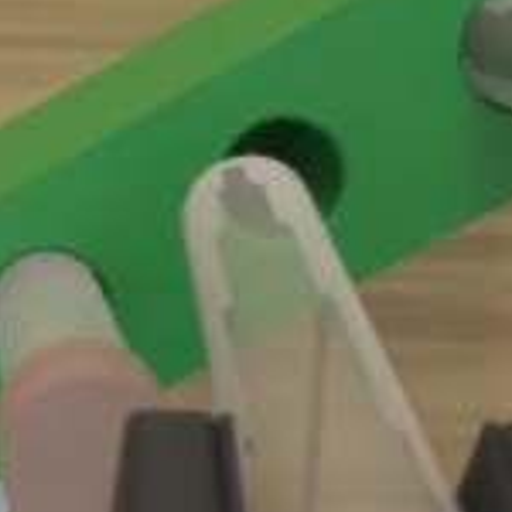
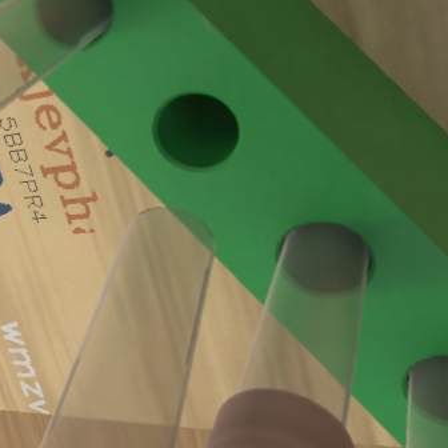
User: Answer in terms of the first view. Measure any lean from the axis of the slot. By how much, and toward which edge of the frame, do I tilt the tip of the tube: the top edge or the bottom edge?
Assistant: 5° toward the bottom edge
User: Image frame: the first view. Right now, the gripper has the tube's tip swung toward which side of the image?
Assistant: Right
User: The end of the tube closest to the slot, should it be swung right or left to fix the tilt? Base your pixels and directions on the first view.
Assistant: It should be swung left.
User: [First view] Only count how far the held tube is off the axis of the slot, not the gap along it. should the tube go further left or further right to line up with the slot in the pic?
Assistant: further right
